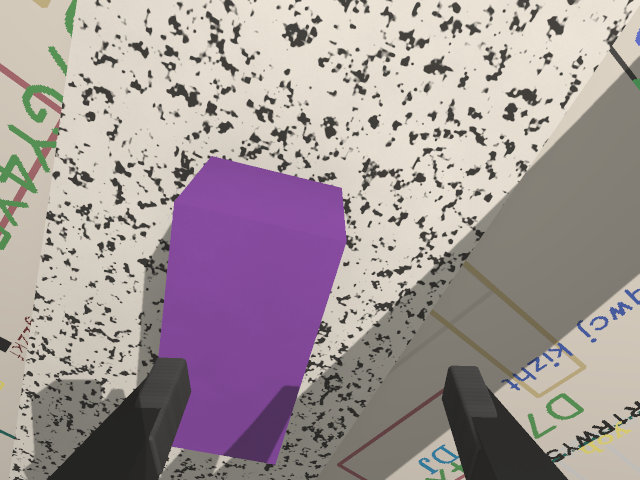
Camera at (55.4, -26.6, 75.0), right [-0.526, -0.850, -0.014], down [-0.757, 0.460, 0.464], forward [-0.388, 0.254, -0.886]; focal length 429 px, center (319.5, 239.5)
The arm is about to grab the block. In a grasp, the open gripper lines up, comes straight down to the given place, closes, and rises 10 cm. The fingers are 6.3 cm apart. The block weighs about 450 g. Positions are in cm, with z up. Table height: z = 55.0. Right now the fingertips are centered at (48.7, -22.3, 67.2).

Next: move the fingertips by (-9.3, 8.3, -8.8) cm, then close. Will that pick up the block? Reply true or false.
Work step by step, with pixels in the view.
Open fingertips: (226, 419) and (338, 422)
Their height above the table: 3.5 cm
Way in: a finger hits the block at (215, 448).
Answer: false

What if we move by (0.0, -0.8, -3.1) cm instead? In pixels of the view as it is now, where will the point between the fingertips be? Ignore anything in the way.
(340, 293)
